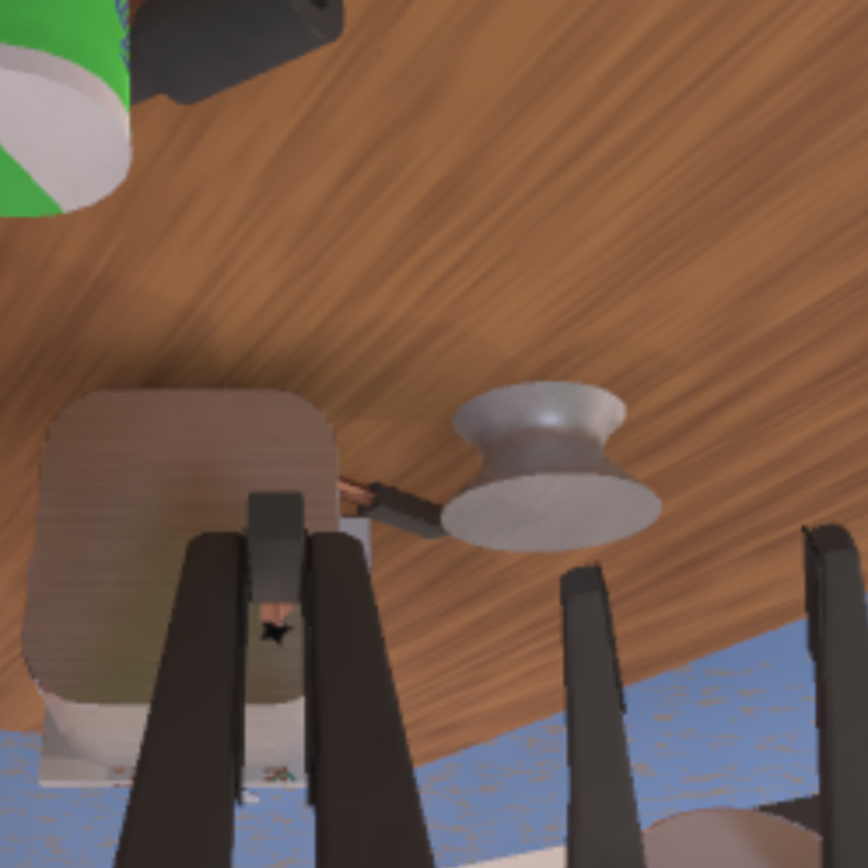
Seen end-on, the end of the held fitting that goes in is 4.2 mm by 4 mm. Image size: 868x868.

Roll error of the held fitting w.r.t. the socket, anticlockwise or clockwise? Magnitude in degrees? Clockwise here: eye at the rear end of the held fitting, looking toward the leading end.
Unclear from this view: probably between 9° clockwise and 20° anticlockwise. A closer look or another angle would help.

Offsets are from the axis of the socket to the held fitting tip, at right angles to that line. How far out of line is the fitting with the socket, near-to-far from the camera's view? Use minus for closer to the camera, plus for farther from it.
-5 mm

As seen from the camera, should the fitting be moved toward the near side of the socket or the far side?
far
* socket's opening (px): [274, 628]
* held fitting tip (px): [275, 613]
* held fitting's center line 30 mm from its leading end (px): [275, 531]
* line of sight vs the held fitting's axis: 16°
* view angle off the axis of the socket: 16°
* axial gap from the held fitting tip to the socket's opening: 25 mm
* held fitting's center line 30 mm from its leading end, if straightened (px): [275, 531]
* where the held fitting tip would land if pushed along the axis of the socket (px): [274, 666]
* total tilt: 0°
